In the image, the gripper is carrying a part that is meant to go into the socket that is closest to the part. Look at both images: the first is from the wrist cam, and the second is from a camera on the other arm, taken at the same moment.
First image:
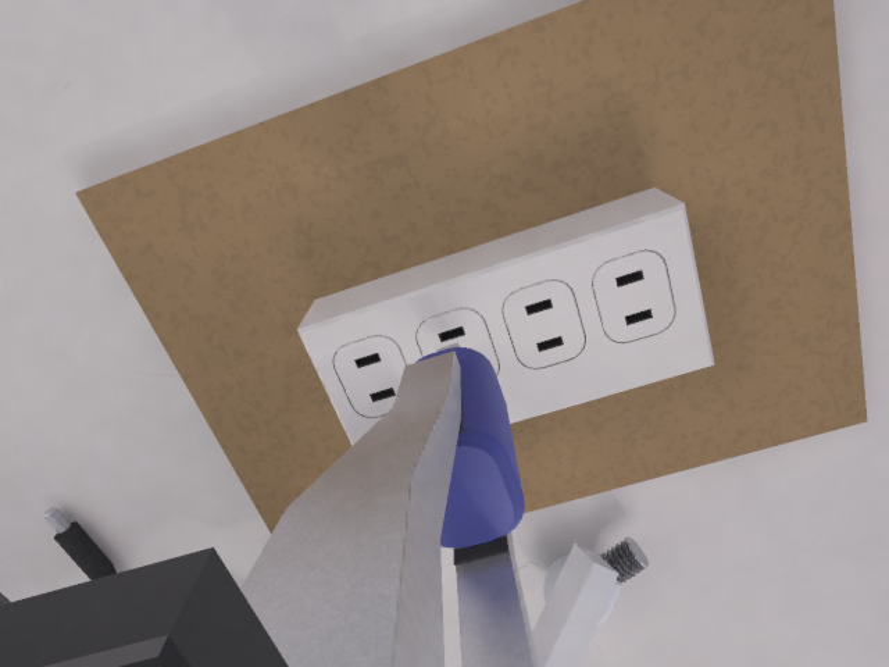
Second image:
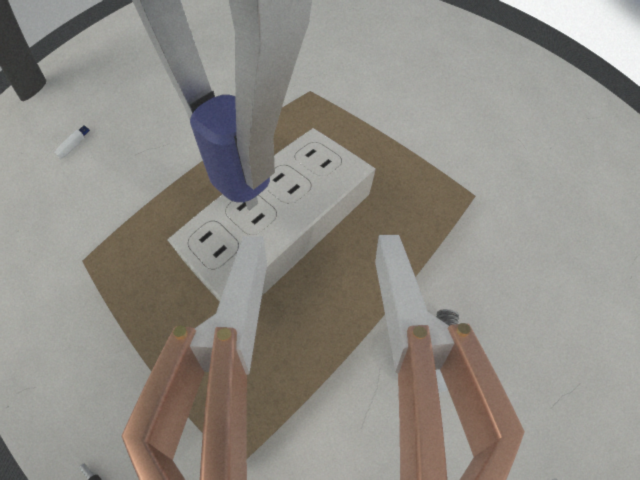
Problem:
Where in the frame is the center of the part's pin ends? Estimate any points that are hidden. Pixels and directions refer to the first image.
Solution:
(455, 366)

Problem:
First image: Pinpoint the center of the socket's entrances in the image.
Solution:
(458, 352)

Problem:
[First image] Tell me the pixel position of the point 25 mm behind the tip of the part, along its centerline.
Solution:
(456, 411)

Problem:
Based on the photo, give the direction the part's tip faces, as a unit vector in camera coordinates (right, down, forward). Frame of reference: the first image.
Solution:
[0.00, -0.41, 0.91]

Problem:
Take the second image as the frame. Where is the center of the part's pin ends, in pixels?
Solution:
(245, 199)

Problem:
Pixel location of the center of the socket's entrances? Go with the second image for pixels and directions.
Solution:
(250, 212)

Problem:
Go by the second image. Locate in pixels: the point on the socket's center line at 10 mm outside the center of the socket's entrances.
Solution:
(247, 201)

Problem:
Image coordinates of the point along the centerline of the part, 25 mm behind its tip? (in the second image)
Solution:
(237, 168)

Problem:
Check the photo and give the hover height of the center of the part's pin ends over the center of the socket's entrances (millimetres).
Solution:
11.2

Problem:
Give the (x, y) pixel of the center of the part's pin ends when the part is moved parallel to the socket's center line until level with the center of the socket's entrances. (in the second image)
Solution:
(248, 211)

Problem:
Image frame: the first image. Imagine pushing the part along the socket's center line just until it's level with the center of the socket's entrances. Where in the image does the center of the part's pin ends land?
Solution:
(454, 350)

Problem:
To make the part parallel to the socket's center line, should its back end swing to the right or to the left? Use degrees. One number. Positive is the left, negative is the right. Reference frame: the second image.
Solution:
1

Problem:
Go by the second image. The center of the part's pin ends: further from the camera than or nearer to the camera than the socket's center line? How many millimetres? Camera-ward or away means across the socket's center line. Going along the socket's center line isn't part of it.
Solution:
0.6 mm further

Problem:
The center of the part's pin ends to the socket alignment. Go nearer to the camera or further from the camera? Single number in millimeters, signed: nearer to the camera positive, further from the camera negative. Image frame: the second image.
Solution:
0.6

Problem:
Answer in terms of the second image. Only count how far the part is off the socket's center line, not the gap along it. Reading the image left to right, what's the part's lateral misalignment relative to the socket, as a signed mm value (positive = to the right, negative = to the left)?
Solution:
-1.1 mm

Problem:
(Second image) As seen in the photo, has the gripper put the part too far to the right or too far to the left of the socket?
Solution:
It has put it too far to the left.

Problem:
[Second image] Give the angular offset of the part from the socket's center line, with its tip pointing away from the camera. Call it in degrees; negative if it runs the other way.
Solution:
1

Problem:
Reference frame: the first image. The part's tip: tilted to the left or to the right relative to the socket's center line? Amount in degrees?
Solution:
0°

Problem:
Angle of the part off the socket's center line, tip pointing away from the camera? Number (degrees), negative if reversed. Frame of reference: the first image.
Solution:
-1
